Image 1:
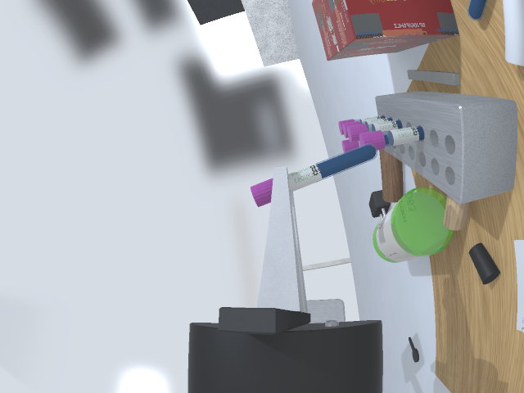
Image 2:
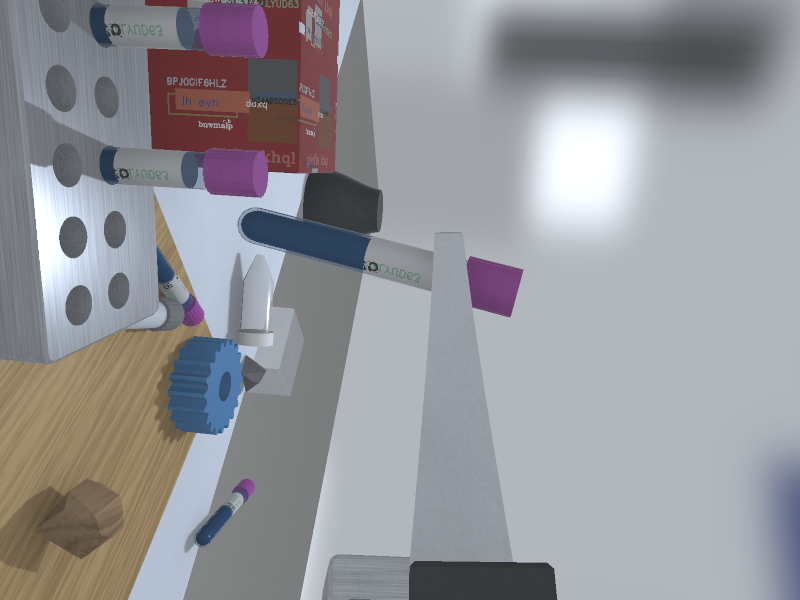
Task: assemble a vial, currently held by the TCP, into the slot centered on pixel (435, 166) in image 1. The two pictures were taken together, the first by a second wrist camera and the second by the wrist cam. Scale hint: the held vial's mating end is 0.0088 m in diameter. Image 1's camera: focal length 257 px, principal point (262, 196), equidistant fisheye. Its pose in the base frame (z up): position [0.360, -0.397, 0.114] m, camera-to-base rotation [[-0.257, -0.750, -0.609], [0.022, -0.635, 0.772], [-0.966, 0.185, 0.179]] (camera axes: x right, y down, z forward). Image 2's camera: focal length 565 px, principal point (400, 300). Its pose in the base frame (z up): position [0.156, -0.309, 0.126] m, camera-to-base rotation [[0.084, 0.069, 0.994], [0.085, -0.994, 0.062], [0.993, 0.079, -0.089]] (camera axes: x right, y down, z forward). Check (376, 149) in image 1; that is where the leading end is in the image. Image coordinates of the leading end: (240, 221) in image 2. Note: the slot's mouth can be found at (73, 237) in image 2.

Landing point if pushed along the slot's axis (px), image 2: (109, 212)
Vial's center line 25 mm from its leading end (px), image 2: (335, 246)
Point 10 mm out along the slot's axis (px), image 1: (420, 169)
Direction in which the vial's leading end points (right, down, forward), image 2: [-0.95, -0.26, 0.18]

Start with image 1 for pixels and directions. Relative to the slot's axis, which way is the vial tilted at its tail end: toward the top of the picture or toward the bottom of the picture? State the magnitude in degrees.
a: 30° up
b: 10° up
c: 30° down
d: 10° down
d

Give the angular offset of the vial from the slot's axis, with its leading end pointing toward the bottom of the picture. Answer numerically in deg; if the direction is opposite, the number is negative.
-10

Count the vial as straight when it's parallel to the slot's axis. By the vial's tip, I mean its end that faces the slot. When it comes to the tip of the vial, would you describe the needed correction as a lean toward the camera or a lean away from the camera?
Toward

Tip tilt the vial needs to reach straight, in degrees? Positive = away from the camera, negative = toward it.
-6°

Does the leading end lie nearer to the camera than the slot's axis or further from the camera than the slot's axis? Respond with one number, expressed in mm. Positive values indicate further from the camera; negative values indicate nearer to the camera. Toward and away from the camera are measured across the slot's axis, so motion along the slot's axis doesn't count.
-0.2
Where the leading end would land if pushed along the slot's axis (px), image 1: (430, 140)
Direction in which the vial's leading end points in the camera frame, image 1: [0.93, -0.36, -0.08]
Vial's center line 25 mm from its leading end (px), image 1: (334, 165)
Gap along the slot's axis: 33.5 mm
